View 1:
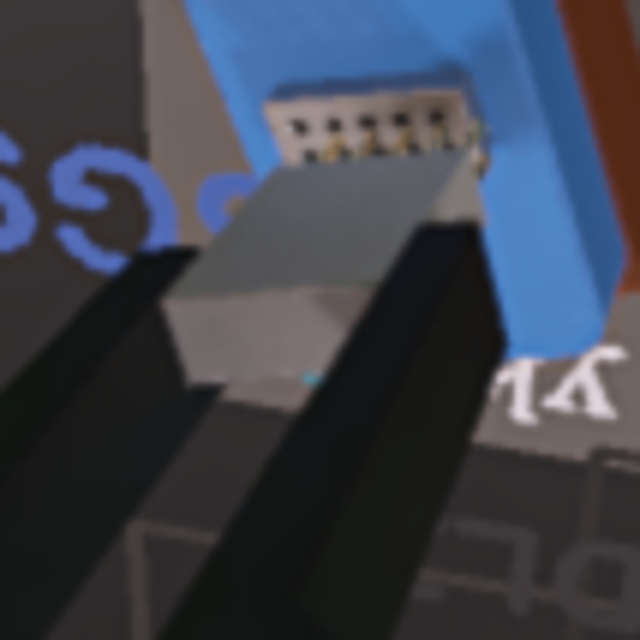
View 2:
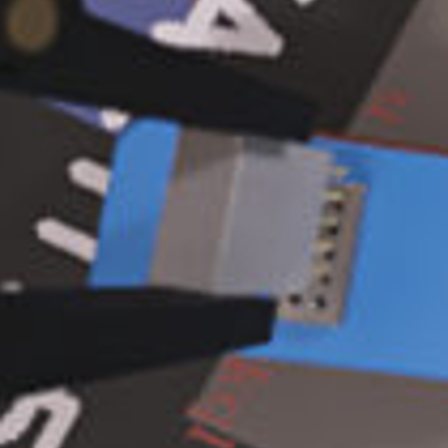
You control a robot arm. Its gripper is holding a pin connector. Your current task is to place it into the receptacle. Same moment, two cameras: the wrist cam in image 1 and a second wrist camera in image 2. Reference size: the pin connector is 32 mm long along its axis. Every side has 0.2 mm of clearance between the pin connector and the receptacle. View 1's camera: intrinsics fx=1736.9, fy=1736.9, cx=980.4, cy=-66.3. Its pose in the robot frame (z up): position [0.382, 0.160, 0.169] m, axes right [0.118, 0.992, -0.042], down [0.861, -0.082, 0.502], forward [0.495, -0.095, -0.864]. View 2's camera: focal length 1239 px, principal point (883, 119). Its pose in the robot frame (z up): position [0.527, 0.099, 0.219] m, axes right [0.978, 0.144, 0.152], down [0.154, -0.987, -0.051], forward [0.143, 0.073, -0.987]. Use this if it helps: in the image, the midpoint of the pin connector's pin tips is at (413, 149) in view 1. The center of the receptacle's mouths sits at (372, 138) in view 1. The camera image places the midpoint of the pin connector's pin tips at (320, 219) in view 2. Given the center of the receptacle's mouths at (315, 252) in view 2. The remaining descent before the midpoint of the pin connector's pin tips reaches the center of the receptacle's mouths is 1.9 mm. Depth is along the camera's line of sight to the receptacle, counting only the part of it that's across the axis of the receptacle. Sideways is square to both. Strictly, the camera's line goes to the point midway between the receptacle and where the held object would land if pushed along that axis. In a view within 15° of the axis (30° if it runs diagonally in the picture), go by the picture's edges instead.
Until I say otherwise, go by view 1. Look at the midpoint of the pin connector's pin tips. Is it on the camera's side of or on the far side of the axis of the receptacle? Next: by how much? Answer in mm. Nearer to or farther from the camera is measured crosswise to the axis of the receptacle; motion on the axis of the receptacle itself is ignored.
Camera's side, 2.7 mm

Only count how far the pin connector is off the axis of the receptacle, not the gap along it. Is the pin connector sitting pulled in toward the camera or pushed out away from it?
Pulled in toward the camera, 2.7 mm.
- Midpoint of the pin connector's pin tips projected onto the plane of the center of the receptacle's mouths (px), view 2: (324, 218)

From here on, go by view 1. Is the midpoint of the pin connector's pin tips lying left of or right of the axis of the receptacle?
Right

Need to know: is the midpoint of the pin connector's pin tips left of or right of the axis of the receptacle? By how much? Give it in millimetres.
Right, 4.0 mm
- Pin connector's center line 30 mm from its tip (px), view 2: (203, 210)

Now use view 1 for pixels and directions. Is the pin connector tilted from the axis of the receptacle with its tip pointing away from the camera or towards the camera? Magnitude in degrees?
Away, 9°

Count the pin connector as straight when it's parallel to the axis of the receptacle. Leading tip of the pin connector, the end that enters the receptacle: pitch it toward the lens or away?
Toward the lens
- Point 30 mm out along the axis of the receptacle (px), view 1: (248, 354)
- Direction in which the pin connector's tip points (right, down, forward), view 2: [0.00, 0.12, 0.99]
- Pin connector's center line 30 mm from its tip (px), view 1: (293, 322)
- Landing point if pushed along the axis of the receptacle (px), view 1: (419, 137)
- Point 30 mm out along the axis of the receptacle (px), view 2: (239, 266)

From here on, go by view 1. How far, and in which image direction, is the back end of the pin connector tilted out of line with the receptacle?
4° to the left

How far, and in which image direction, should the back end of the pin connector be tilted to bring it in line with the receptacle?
4° to the right
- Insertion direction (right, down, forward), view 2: [-0.15, 0.05, 0.99]
